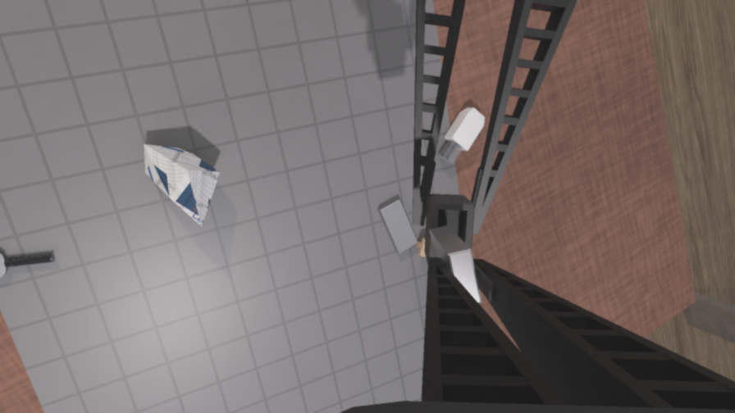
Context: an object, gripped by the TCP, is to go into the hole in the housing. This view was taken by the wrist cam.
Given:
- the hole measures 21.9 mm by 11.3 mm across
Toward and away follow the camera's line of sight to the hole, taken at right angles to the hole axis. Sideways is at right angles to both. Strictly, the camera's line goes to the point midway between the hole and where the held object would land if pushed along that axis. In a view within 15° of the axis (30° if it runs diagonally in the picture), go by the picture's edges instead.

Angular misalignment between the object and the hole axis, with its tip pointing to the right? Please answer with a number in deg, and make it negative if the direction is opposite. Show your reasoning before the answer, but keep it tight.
Tip at (442, 248)
30 mm back along its center line: (458, 269)
If it were straight, that would be at (452, 271)
The difference has a component of 6.3 px to the right
At about 3.0 px/mm, that's 6.3 / 3.0 = 2.1 mm
Its tail end leans asin(2.1 / 30) = 4° that way, so its tip points to the left
Final answer: -4
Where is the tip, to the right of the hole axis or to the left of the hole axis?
Left
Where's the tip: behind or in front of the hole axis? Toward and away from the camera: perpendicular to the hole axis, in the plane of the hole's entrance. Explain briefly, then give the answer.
Tip at (442, 248), hole at (451, 236)
Gap along the axis ≈ 0.4 mm
Pushed straight in, it lands at (442, 248)
Its miss has a component of 7.0 px away from the viewer
Scale that way ≈ 2.43 px/mm
Offset = 7.0 / 2.43 = 2.9 mm
Final answer: Behind
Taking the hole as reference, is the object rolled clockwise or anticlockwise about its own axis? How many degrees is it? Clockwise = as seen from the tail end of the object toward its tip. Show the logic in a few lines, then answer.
Across its tip, its midline runs from (435, 250) to (450, 246)
Matched to the hole, that would run from (435, 248) to (450, 248)
So it's rolled about 15° anticlockwise
Final answer: 15° anticlockwise
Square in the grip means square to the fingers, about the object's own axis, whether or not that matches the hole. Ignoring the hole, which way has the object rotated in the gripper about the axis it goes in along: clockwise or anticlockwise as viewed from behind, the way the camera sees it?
anticlockwise
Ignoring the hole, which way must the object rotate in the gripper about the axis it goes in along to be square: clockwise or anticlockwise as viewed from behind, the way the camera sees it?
clockwise
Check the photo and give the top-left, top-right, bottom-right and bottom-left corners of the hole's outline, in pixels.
(438, 209), (467, 210), (463, 263), (435, 262)
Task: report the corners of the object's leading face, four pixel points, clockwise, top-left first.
(430, 230), (446, 226), (454, 266), (439, 270)
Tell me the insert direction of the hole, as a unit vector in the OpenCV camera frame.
[0.06, -0.17, 0.98]
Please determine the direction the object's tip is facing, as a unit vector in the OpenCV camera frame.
[-0.01, -0.14, 0.99]
